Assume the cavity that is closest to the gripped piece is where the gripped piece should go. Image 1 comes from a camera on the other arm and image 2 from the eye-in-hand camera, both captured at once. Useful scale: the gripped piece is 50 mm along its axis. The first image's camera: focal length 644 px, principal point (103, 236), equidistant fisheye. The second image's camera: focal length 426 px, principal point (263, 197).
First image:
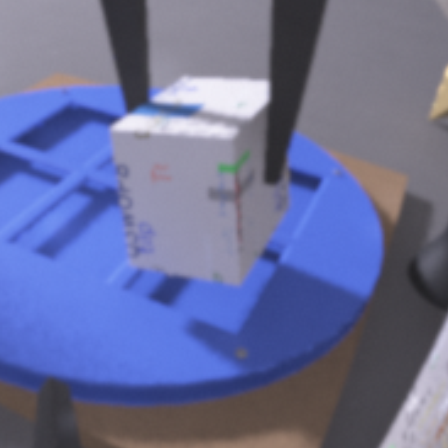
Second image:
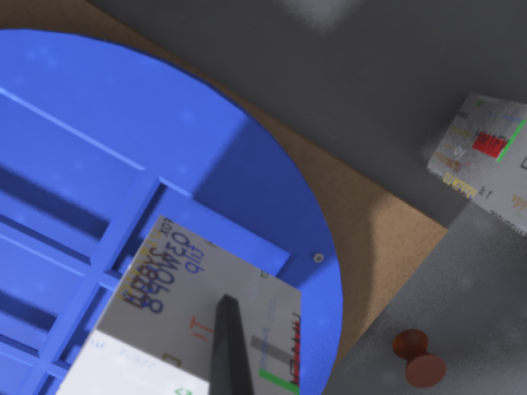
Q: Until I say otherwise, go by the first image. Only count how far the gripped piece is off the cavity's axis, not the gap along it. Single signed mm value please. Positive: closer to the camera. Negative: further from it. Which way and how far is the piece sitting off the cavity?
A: 3.7
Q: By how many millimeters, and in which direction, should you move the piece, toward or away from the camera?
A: 3.7 mm away from the camera
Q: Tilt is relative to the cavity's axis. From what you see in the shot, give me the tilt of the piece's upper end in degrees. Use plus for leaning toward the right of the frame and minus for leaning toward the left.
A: -12°
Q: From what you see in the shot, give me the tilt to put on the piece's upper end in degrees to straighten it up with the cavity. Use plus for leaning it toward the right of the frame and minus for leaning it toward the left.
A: 12°
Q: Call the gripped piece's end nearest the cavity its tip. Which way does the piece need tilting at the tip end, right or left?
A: Left
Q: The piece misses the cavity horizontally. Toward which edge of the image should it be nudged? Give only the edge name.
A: right
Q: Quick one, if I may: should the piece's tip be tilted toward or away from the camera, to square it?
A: Away
